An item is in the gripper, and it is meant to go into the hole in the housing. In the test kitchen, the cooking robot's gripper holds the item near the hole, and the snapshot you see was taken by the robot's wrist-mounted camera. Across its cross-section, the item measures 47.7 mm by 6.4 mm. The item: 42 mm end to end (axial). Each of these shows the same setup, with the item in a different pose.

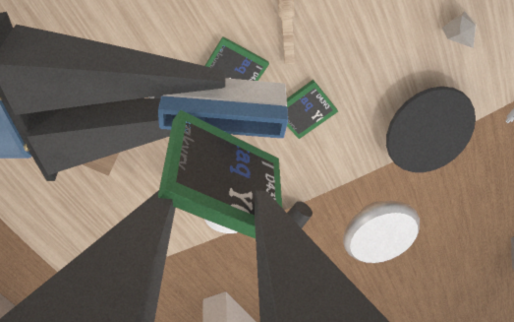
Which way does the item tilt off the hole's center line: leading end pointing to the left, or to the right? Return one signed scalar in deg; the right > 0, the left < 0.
-0.5
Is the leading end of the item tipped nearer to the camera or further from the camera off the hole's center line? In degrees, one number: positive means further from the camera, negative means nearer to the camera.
5.4
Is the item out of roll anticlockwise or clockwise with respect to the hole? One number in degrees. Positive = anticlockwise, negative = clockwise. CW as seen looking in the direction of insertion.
-28.0
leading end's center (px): (227, 139)
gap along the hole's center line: 3.1 mm

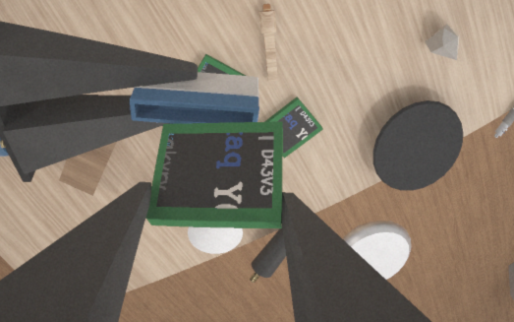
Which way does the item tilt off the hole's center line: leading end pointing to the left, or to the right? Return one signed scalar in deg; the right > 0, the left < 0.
0.7
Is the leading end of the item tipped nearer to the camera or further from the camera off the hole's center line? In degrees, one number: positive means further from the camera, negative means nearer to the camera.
-14.8
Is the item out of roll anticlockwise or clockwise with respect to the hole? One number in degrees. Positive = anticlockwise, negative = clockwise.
11.0
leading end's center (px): (222, 127)
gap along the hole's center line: 5.1 mm

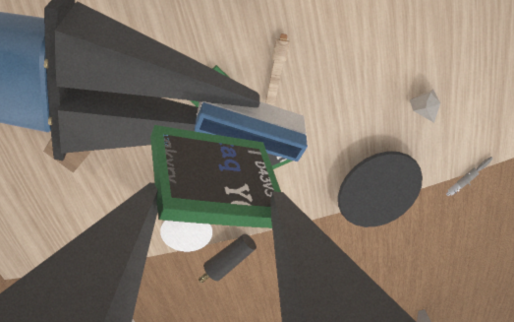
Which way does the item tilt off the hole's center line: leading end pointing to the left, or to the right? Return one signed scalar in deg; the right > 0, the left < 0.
-14.7
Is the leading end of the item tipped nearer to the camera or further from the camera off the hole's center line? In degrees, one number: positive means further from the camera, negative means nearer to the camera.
-0.5
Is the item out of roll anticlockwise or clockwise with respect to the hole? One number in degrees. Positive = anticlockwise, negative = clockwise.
-2.0
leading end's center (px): (208, 139)
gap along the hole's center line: 17.3 mm

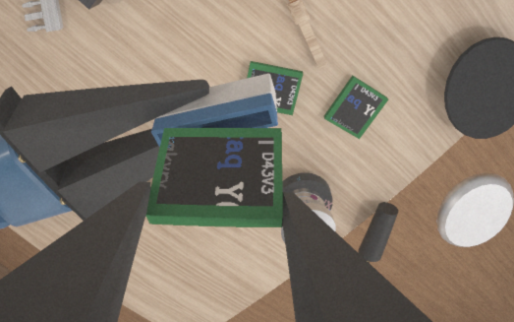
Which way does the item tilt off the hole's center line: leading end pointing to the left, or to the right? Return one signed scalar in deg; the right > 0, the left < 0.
1.4
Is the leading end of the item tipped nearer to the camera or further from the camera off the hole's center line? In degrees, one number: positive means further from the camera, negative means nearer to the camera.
-7.1
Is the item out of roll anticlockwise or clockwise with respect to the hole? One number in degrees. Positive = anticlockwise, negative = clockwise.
-13.1
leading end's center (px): (222, 133)
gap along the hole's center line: 3.8 mm

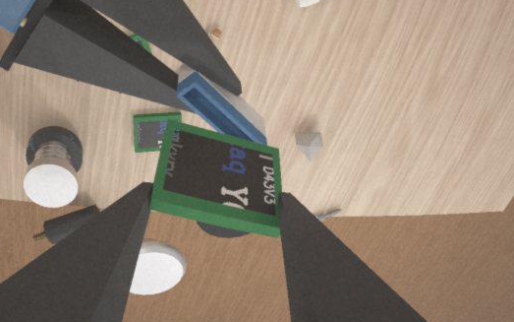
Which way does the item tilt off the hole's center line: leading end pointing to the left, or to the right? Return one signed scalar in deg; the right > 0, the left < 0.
3.4
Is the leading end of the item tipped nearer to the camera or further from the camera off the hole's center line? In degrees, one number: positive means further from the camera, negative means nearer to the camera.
-0.2
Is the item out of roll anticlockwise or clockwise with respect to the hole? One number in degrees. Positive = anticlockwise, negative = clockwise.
32.1
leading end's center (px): (222, 139)
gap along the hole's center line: 18.1 mm

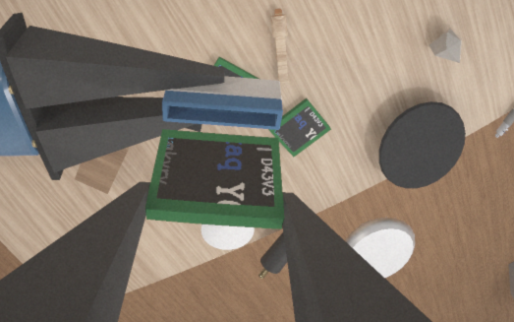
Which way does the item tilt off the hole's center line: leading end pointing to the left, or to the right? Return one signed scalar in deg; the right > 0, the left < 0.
0.0
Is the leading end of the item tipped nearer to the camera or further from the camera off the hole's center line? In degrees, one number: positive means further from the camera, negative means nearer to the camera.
0.0
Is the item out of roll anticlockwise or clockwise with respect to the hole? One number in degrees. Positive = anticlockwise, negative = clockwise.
0.0
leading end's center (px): (220, 139)
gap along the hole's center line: 14.8 mm

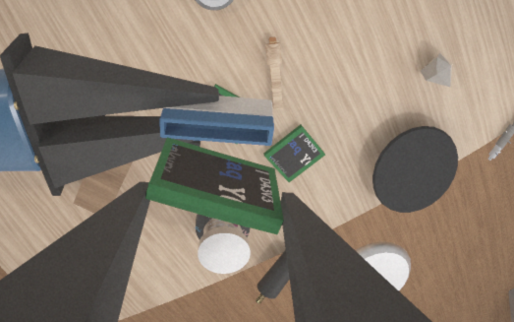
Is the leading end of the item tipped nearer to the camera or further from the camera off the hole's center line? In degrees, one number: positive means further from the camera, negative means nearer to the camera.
15.5
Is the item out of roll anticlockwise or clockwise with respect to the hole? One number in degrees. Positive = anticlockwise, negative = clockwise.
-12.8
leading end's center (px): (219, 159)
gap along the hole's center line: 19.2 mm

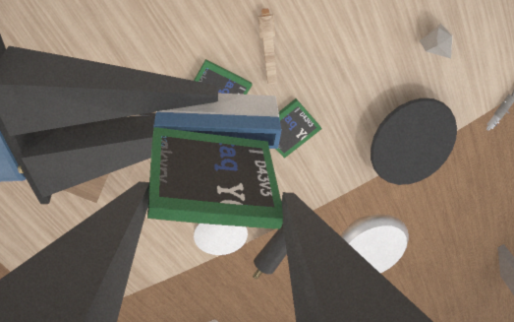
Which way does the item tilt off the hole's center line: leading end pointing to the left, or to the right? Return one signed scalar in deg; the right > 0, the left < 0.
-3.8
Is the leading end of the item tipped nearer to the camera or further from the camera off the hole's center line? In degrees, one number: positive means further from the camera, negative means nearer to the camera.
2.7
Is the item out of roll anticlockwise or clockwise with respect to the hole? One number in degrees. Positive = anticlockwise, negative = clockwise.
-9.6
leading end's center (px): (210, 140)
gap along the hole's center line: 1.6 mm
